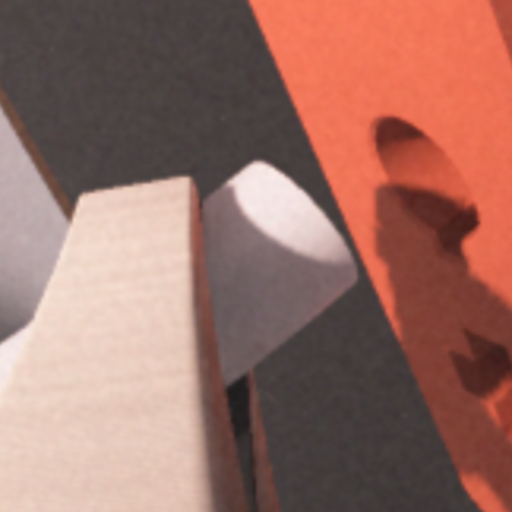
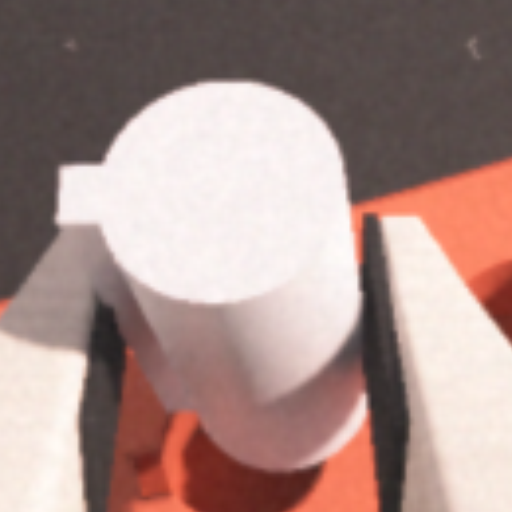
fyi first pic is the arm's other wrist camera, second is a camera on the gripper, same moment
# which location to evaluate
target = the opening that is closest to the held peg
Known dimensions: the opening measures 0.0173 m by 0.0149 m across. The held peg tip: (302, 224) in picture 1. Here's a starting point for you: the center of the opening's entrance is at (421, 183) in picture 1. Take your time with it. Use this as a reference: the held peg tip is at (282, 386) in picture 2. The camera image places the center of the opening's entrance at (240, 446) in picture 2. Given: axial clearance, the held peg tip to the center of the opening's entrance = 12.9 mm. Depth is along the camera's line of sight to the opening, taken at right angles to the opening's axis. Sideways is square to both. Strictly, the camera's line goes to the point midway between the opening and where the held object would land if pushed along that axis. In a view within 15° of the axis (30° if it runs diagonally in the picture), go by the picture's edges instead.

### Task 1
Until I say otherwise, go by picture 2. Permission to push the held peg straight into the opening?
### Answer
No. Swing the held peg's rear end 6° to the right, pivoting on its tip. Turn it 17° anticlockwise, as seen from its rear end. Shift the held peg 4 mm to the left and 1 mm toward the viewer. Then slide it straight in.
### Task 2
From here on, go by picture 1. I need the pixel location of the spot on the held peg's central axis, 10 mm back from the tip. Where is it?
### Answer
(217, 291)
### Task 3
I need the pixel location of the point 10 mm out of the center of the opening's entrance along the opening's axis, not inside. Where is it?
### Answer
(342, 240)
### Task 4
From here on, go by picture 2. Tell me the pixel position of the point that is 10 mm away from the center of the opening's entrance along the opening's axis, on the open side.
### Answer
(237, 411)
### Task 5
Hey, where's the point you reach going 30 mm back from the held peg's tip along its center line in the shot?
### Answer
(234, 236)
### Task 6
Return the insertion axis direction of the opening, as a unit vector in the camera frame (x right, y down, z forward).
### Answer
[0.02, 0.62, 0.79]
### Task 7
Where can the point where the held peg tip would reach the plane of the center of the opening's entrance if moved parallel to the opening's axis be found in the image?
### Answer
(281, 433)
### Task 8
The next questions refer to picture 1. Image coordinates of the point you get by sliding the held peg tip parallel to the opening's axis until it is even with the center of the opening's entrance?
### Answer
(407, 150)
